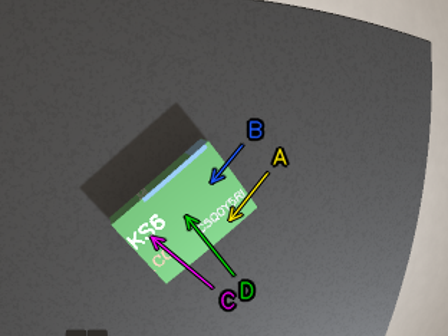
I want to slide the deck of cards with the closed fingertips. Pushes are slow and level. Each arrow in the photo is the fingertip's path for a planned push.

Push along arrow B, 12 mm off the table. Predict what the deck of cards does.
It slides along with almost no turn.
